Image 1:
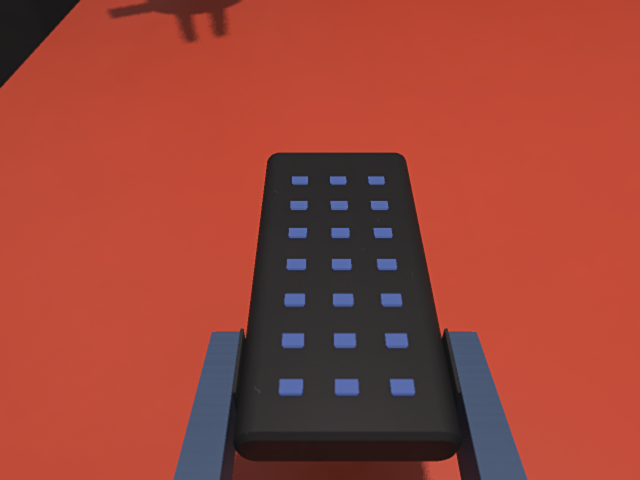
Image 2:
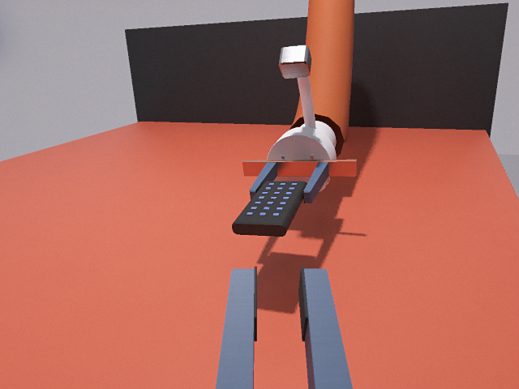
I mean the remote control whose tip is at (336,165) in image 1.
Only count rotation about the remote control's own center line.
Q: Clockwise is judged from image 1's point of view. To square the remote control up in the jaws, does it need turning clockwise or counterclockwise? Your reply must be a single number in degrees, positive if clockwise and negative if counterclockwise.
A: 0

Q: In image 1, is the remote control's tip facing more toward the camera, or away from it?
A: Away
